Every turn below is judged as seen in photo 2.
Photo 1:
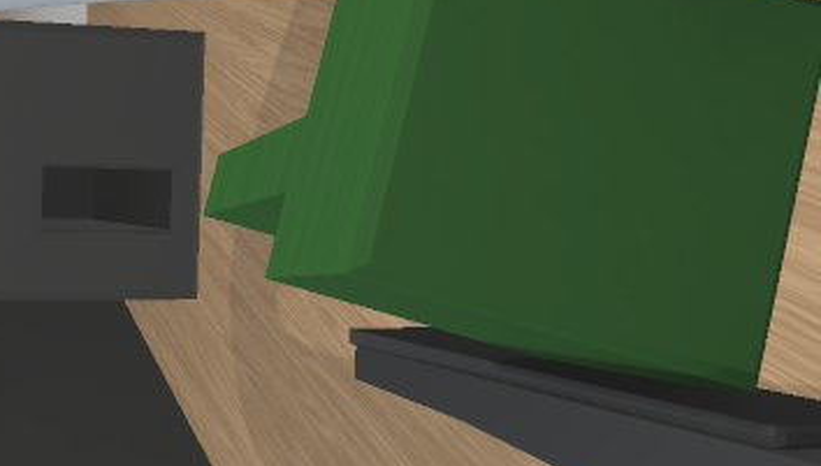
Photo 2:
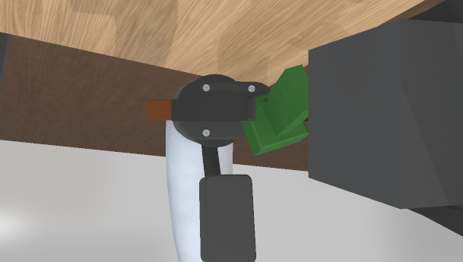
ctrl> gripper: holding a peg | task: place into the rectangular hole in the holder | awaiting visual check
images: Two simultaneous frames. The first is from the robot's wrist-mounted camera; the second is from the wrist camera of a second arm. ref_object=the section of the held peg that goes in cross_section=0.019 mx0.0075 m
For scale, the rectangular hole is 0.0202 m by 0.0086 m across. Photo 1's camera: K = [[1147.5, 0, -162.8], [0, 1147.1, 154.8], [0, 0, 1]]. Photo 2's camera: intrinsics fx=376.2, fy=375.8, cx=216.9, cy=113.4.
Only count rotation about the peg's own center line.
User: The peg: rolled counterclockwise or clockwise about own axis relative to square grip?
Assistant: counterclockwise
